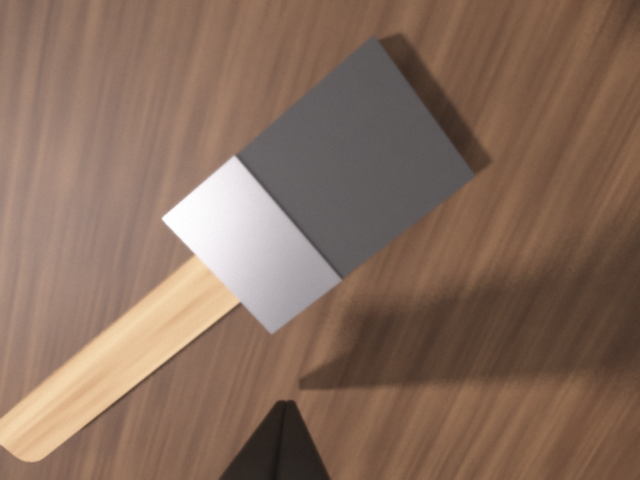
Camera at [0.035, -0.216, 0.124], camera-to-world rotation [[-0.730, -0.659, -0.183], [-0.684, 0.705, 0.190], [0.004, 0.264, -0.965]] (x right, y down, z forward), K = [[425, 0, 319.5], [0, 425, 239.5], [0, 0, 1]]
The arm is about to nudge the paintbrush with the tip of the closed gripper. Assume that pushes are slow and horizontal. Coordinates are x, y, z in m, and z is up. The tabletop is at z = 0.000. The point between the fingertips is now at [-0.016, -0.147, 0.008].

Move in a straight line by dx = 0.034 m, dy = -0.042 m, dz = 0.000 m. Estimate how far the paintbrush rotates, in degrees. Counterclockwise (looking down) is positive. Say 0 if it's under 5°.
12

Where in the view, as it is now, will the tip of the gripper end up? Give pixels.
[295, 240]

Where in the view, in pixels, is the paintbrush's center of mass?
[235, 261]

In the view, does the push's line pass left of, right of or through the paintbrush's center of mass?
Right of it

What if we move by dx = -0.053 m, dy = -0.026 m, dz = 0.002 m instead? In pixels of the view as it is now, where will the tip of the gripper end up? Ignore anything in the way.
[461, 454]

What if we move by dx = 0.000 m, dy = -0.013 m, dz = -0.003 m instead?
[314, 371]

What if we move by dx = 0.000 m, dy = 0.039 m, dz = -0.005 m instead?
[210, 467]
